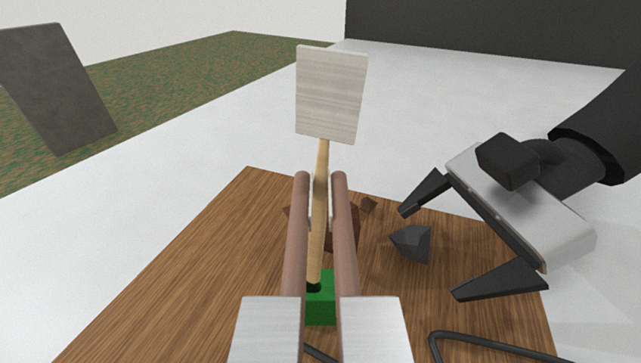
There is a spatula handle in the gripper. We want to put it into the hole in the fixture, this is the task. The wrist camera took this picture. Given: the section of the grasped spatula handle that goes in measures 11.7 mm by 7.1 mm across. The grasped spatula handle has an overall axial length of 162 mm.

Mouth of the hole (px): (312, 286)
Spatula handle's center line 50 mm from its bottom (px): (315, 236)
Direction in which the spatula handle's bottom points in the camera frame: [-0.07, 0.80, 0.60]
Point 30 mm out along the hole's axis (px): (311, 264)
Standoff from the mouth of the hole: 8.3 mm
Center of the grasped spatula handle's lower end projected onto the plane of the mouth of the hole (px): (312, 286)
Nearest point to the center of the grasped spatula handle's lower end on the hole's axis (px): (312, 281)
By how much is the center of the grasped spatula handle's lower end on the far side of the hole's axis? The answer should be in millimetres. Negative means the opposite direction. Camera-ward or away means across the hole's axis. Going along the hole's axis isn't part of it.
0.2
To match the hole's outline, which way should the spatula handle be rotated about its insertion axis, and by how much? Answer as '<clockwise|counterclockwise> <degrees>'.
counterclockwise 18
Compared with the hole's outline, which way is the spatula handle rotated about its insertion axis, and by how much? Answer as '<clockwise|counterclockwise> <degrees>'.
clockwise 18
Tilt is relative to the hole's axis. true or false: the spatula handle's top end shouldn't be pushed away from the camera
true
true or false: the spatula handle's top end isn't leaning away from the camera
false
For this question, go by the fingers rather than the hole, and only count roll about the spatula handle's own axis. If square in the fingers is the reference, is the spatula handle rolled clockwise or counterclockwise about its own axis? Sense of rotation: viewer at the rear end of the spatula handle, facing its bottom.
Clockwise
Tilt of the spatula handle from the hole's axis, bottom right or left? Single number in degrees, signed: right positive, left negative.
-4
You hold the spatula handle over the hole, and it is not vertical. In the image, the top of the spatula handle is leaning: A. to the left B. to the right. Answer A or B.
B
